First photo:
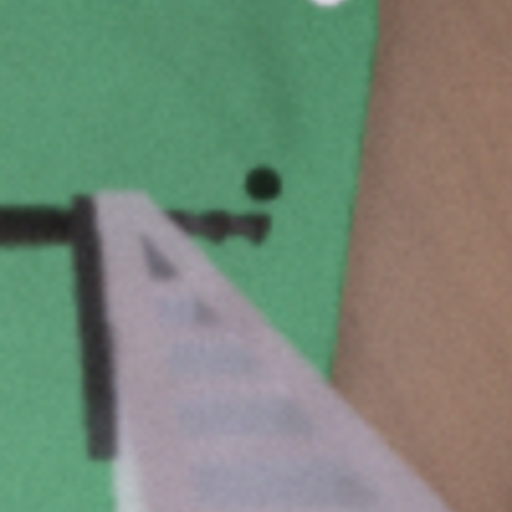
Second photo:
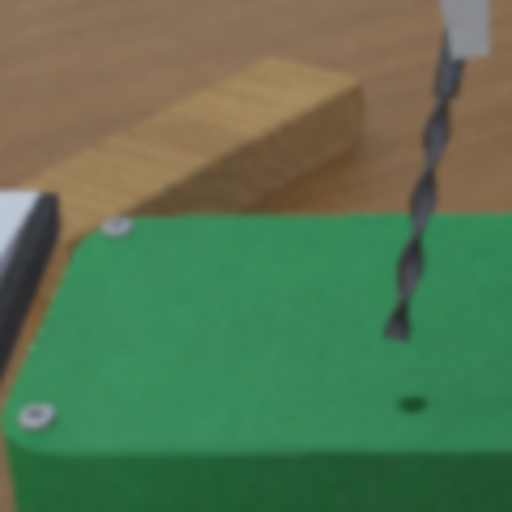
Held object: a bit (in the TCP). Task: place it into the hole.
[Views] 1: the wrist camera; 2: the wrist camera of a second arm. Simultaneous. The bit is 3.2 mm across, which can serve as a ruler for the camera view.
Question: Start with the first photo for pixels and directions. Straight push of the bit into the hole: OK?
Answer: No. Tilt the bit's rear end 26° right and 16° to the far side, pivoting on its leading end. Shift the bit 2 mm to the near side. Then slide it straight in.
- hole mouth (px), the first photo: x=263, y=185
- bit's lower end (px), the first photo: x=262, y=228
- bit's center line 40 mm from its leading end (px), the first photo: x=29, y=226
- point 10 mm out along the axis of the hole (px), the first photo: x=261, y=214
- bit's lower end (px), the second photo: x=395, y=339
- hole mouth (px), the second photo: x=412, y=404
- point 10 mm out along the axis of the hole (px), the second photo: x=409, y=332
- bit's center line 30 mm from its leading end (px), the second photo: x=445, y=89
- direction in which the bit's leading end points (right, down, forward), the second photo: [-0.20, 0.98, -0.03]
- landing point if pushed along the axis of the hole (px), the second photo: x=398, y=405
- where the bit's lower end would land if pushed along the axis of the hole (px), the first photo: x=264, y=201
